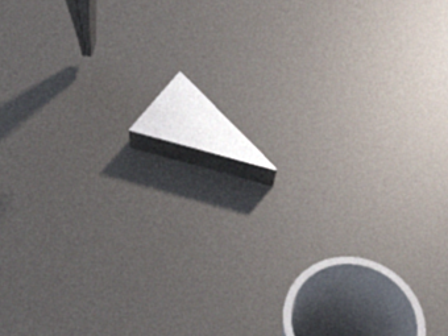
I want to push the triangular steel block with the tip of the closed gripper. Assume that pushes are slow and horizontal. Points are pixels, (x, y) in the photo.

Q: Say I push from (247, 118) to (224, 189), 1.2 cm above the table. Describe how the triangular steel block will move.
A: It slides, and turns clockwise by about 35° (seen from above).

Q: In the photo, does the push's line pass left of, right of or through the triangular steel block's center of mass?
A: Right of it

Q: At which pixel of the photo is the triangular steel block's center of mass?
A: (193, 131)

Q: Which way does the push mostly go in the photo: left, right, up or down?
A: down
